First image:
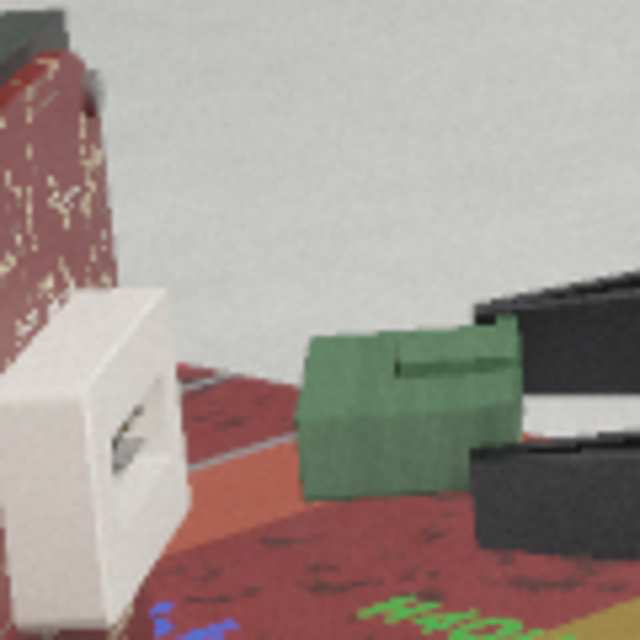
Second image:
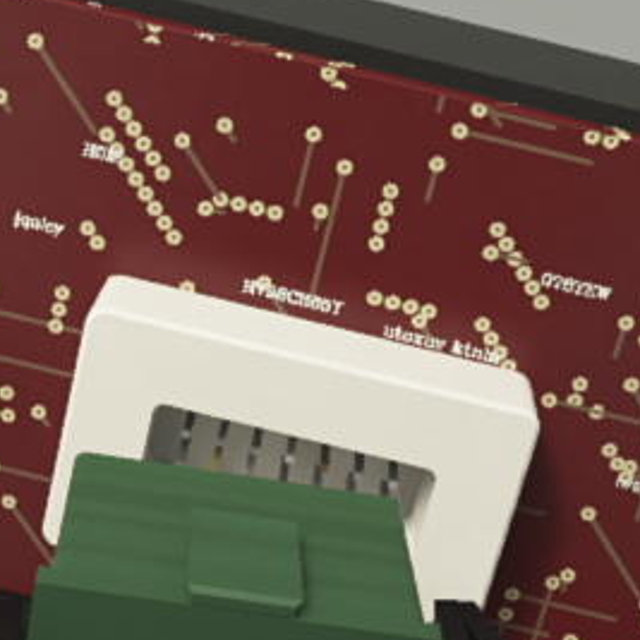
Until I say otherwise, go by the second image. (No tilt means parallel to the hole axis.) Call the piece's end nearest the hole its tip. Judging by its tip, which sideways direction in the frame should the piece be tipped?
Right

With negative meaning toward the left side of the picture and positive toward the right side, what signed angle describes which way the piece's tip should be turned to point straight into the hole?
+6°

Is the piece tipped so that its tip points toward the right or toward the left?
Its tip points toward the left.

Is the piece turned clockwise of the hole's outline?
No.

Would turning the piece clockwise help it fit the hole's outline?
Yes.

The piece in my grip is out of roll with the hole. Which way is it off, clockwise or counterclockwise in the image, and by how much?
Counterclockwise, by 3°.

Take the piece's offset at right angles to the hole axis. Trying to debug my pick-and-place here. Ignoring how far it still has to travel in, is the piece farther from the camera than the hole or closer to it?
Closer

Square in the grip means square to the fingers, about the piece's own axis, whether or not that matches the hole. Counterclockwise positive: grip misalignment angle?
-9°

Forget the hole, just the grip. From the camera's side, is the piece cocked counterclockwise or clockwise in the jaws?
clockwise

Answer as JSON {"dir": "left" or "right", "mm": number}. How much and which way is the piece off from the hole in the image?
{"dir": "left", "mm": 4}

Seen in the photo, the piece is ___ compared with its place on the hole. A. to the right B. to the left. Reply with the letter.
B

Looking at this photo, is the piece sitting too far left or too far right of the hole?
It's sitting too far left.
